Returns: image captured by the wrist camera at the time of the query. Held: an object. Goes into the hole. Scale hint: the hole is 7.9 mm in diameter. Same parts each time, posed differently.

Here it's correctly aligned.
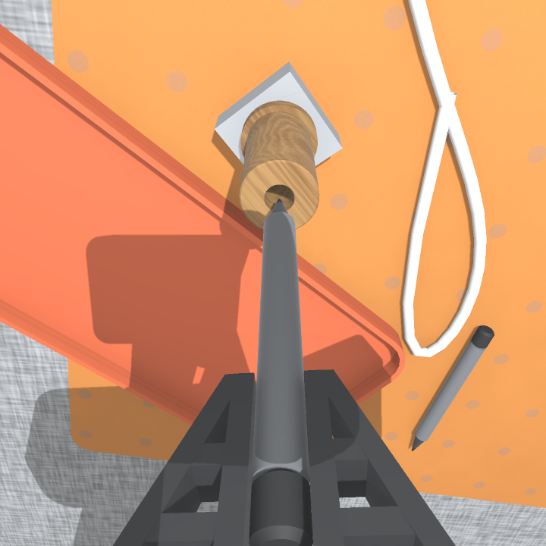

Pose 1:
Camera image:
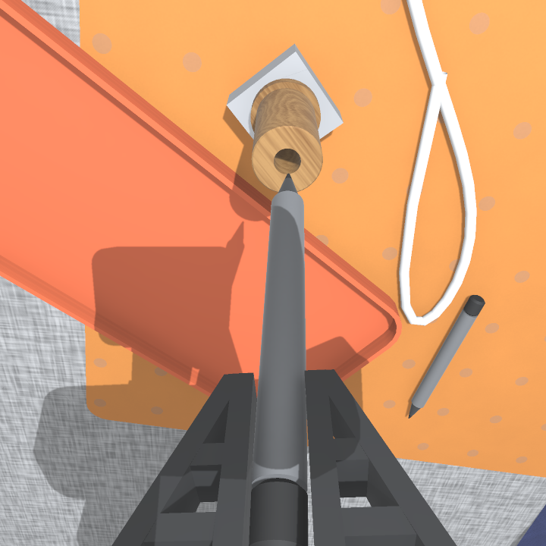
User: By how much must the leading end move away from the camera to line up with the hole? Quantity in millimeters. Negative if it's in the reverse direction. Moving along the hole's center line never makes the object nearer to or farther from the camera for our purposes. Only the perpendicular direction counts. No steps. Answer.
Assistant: 5.5
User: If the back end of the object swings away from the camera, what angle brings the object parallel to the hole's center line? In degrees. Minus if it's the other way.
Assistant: -6

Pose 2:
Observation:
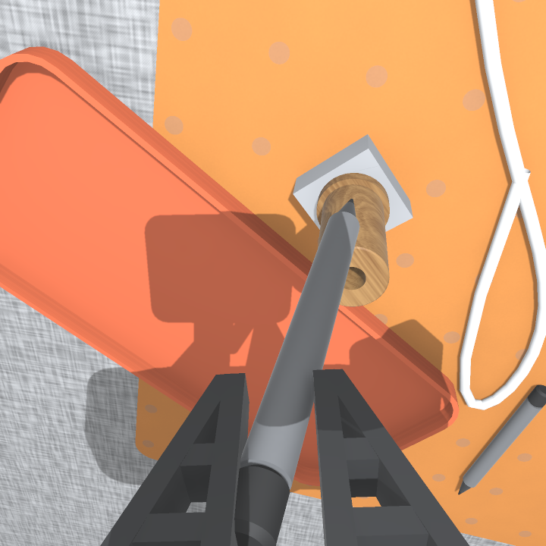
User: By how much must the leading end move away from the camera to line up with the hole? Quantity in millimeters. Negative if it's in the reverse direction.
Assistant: 24.5

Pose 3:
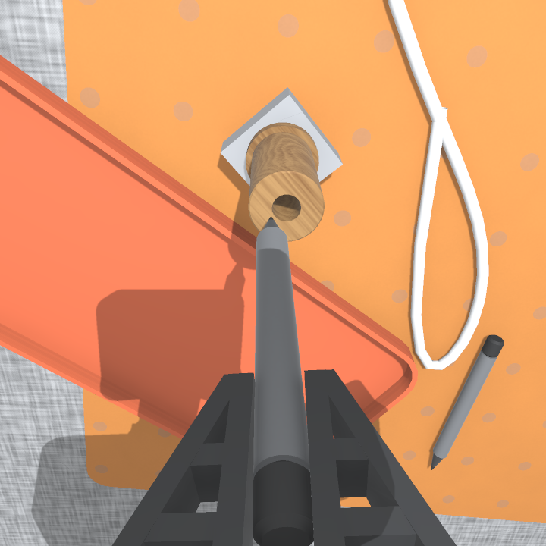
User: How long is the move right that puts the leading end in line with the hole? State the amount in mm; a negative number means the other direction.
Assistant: 4.3
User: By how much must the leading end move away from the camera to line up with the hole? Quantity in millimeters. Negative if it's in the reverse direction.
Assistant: -0.2
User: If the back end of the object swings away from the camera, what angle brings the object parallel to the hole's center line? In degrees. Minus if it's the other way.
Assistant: 0

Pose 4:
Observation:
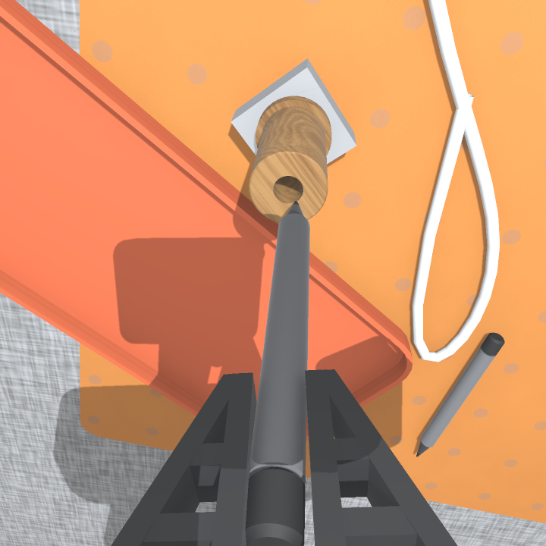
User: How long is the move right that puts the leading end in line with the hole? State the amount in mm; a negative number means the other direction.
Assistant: -2.3
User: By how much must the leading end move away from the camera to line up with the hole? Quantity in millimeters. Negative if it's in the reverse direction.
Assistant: -1.5
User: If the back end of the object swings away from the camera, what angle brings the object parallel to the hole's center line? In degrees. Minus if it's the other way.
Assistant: 0

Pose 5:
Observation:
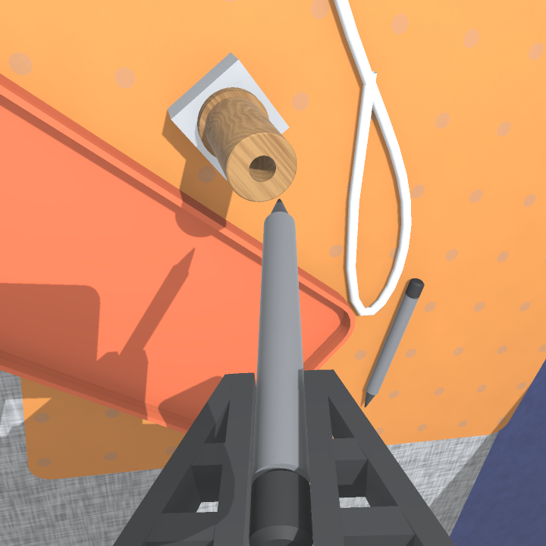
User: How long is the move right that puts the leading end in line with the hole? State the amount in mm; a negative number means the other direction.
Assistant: 0.1
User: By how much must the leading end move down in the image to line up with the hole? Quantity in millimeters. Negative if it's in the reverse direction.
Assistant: -1.4
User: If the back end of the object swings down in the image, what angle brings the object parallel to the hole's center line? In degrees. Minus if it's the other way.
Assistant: -1

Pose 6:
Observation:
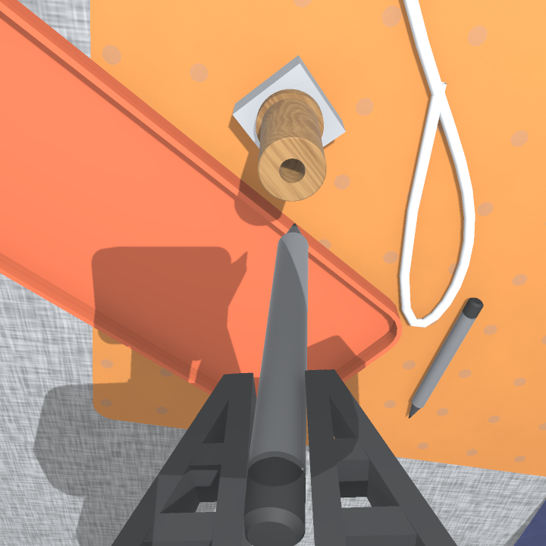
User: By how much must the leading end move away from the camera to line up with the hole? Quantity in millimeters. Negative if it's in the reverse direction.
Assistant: -4.0
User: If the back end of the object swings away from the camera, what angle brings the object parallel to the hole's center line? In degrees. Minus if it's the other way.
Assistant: 7

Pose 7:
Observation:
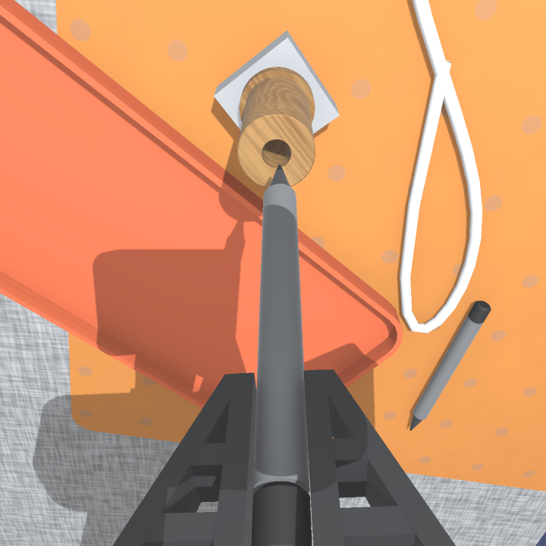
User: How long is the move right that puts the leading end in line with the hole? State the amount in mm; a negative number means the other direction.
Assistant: -0.8
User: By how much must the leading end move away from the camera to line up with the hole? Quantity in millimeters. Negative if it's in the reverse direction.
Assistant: 1.0
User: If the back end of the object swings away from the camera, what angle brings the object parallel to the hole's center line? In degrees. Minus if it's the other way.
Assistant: -9
